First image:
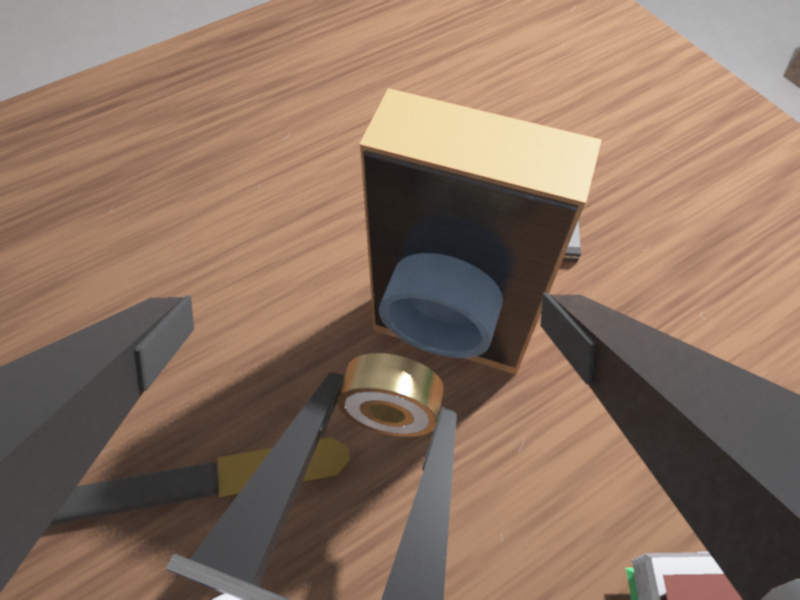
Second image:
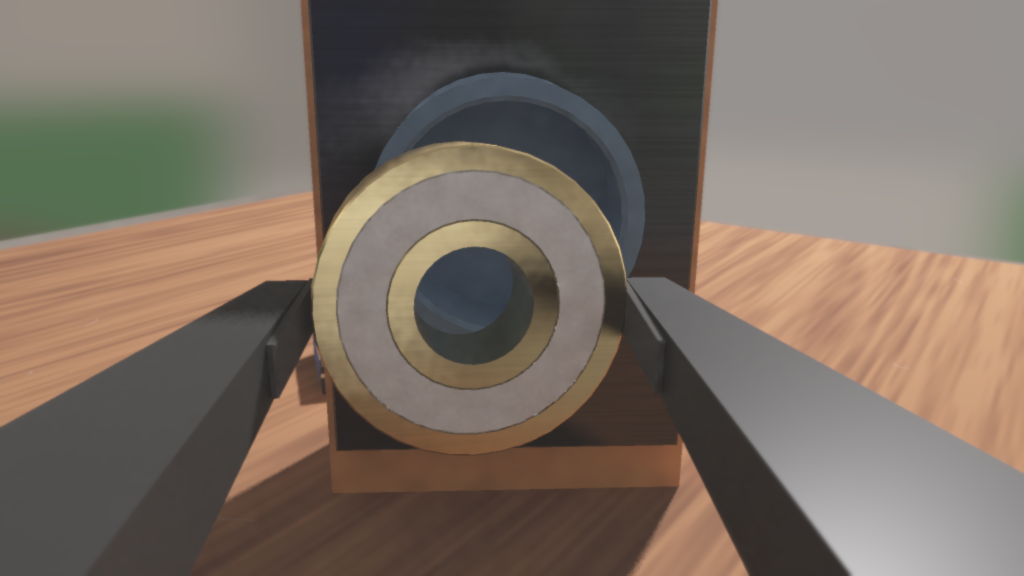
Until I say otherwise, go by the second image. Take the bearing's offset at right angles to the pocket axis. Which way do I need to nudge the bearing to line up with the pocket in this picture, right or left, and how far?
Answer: Right, 9 mm
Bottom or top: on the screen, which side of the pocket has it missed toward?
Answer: bottom
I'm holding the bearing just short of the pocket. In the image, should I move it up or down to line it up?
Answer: up
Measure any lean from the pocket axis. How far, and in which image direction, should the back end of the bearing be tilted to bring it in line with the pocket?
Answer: 7° to the left
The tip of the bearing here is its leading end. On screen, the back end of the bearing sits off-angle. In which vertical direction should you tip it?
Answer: Down
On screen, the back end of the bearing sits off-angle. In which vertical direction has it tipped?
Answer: Up
